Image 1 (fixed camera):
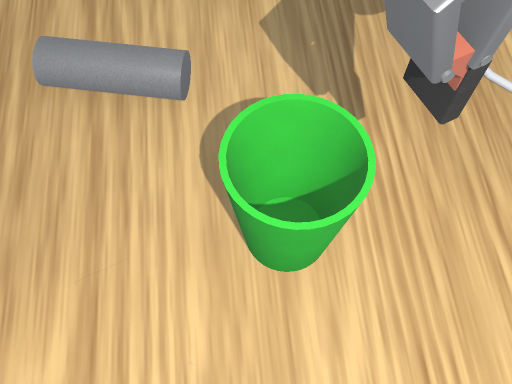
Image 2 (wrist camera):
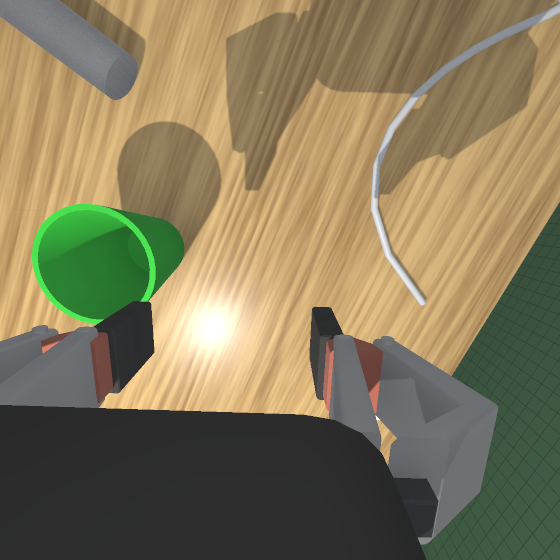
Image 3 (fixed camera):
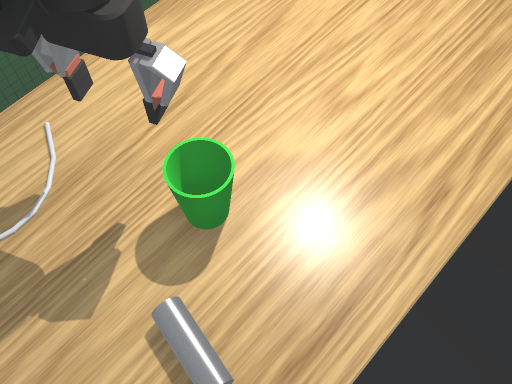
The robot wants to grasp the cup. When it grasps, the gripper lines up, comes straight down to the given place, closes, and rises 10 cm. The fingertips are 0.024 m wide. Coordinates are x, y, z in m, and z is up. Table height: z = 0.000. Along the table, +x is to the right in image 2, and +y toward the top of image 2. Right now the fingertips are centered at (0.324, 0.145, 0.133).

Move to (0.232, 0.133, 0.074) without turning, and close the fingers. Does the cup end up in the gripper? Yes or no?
No

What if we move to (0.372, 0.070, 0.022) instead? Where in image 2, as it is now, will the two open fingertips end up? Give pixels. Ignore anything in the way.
(267, 360) and (352, 362)

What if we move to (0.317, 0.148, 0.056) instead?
(187, 283) and (291, 287)

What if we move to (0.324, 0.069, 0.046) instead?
(205, 375) and (299, 378)

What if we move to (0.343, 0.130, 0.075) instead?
(219, 316) and (331, 319)

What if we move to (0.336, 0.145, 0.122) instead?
(186, 319) and (332, 324)

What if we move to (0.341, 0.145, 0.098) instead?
(207, 305) and (335, 309)

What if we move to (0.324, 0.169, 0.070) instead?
(189, 258) and (303, 261)

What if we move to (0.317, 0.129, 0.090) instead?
(173, 325) and (293, 329)
